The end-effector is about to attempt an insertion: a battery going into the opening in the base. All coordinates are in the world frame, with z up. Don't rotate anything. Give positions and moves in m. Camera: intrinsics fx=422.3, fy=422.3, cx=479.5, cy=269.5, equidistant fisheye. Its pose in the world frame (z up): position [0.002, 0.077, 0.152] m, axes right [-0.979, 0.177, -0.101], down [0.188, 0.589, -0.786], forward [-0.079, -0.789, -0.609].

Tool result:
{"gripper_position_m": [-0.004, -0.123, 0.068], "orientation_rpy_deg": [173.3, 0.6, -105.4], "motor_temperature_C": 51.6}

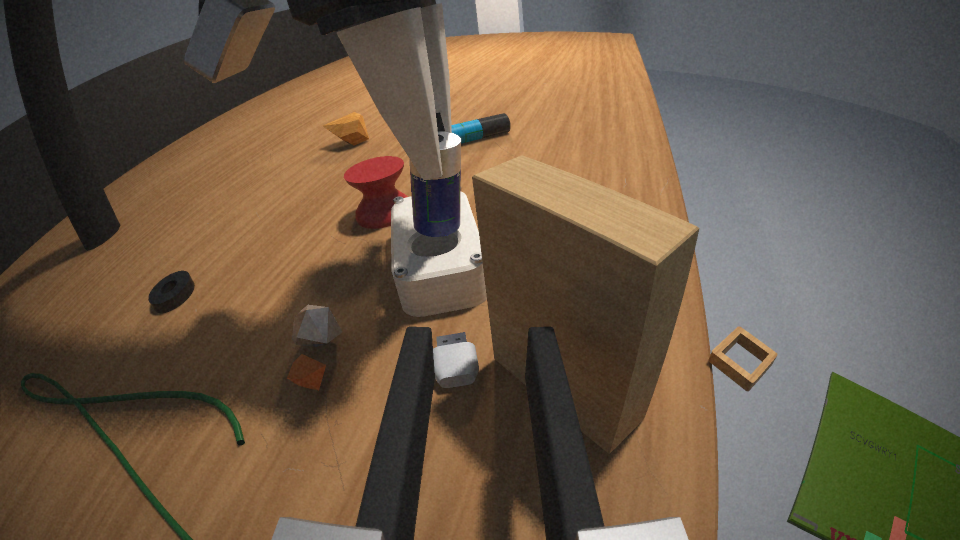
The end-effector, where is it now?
[-0.004, -0.123, 0.068]
